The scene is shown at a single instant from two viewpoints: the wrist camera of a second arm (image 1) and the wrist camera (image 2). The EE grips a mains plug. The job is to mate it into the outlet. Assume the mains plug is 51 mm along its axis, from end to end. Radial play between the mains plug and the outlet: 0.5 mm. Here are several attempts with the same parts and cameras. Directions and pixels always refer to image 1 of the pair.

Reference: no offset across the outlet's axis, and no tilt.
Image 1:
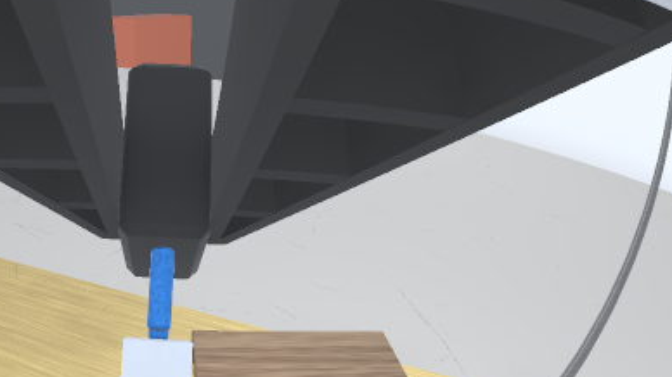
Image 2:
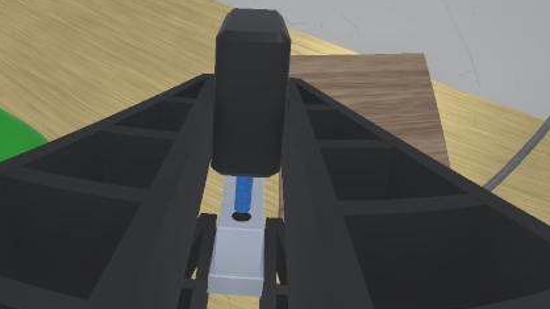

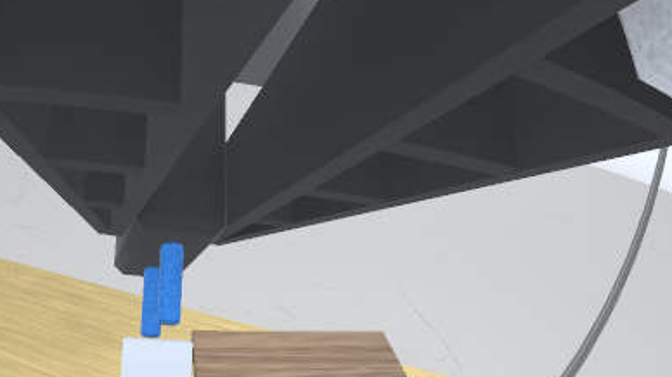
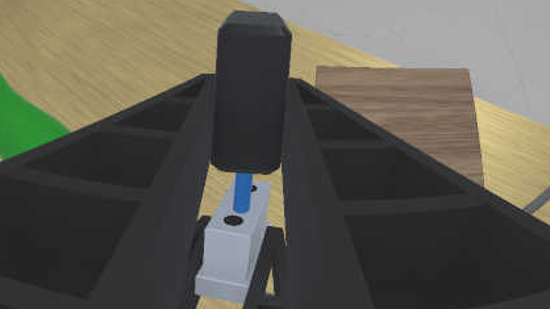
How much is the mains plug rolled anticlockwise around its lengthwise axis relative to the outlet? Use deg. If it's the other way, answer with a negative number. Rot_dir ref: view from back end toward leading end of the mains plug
10.4
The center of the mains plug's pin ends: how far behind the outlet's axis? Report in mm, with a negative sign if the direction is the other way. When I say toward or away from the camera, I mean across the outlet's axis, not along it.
0.2
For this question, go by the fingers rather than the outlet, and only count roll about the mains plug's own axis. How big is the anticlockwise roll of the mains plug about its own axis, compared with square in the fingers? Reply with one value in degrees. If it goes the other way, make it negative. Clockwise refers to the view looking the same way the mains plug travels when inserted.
0.0

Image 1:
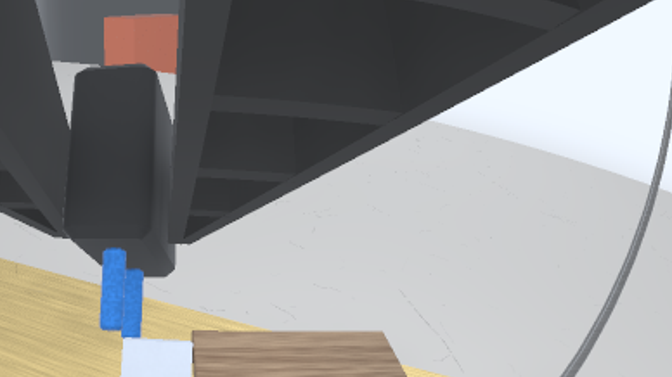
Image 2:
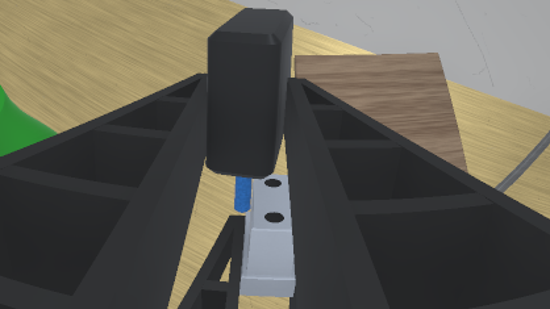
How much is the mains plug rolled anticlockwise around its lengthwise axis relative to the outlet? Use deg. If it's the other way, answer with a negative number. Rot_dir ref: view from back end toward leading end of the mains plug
-8.7
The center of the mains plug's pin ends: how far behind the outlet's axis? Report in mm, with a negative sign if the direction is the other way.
0.7
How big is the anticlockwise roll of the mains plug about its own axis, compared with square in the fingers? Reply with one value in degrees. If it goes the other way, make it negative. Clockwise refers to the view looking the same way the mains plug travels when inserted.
-8.7

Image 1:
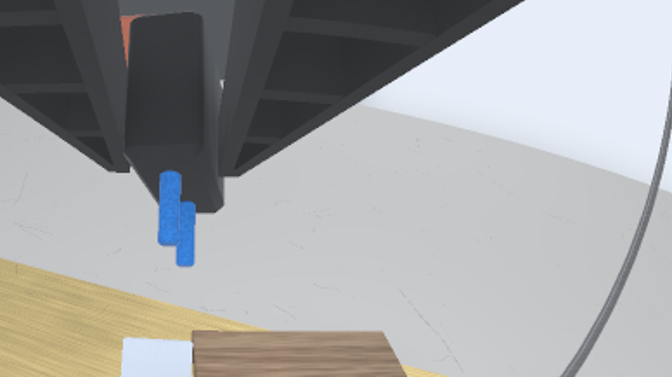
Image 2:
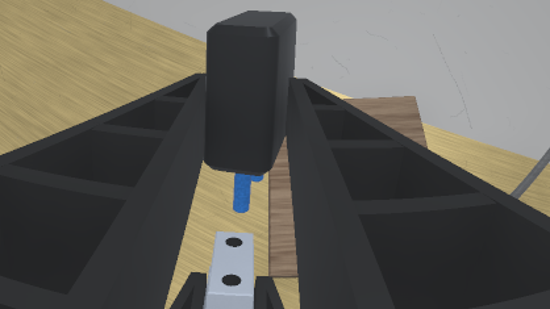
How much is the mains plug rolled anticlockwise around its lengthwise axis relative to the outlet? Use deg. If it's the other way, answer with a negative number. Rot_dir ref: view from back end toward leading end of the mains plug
-12.8
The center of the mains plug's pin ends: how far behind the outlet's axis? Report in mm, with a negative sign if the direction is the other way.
6.0
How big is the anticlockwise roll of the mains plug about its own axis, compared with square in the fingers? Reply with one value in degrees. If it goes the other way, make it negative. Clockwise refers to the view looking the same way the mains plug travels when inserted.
-11.5

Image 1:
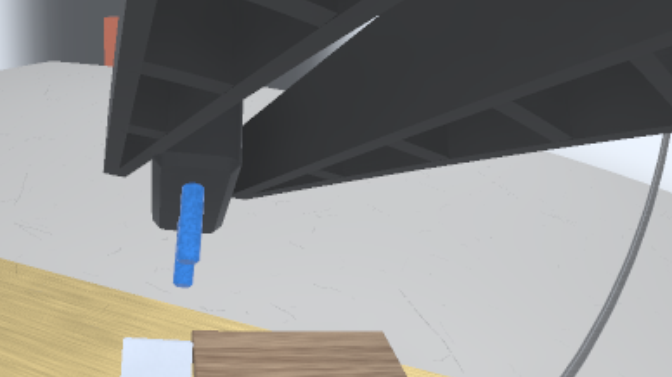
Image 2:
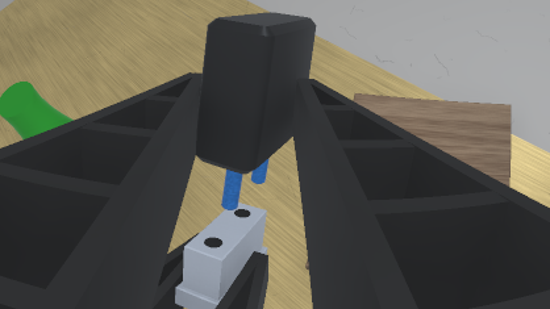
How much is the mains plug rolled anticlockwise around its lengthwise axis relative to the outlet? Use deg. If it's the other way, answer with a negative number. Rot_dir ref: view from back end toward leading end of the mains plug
0.0
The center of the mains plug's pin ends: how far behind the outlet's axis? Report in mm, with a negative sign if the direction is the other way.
-1.4
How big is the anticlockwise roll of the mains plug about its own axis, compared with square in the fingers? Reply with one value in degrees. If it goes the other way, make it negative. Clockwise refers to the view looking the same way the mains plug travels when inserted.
-23.1
